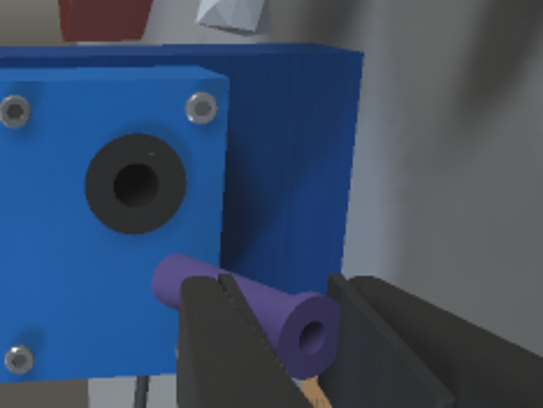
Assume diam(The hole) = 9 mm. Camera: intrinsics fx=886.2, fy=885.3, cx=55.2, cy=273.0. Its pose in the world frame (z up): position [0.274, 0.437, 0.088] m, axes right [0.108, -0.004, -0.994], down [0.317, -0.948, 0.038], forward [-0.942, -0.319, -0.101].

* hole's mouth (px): (136, 185)
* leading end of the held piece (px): (174, 279)
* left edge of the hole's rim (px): (113, 186)
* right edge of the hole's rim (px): (158, 185)
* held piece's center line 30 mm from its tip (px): (304, 335)
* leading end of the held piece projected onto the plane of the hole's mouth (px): (135, 226)
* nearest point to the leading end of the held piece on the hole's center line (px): (175, 231)
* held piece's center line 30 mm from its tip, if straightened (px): (227, 353)
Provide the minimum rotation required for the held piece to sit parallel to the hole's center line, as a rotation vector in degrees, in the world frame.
[0, -22, -2]
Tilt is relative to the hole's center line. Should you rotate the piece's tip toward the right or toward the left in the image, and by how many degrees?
Toward the right, 22°
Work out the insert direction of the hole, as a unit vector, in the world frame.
[-1.00, 0.00, 0.00]
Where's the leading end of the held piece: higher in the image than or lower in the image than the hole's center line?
lower
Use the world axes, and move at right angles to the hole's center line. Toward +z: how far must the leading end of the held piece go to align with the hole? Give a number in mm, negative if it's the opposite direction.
0
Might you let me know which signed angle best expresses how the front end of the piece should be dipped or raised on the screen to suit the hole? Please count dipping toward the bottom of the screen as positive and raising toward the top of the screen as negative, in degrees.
-2°
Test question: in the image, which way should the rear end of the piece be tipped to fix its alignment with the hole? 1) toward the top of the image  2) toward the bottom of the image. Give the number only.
2
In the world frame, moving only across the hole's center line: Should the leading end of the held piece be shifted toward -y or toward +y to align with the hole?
+y
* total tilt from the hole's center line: 22°
